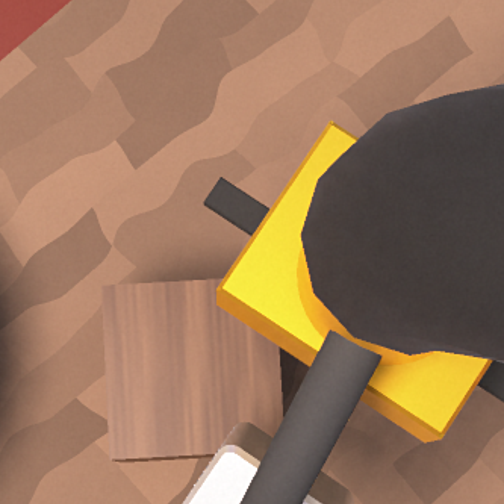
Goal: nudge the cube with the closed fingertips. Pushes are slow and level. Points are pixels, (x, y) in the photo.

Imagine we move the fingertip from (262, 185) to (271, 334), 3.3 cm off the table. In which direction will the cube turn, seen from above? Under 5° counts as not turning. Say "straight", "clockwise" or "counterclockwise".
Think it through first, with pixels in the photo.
In the photo, it goes mostly down.
The center of mass is at (194, 373).
The push's line passes right of the center of mass.
Pushing down, right of the center of mass, turns it clockwise.
Answer: clockwise
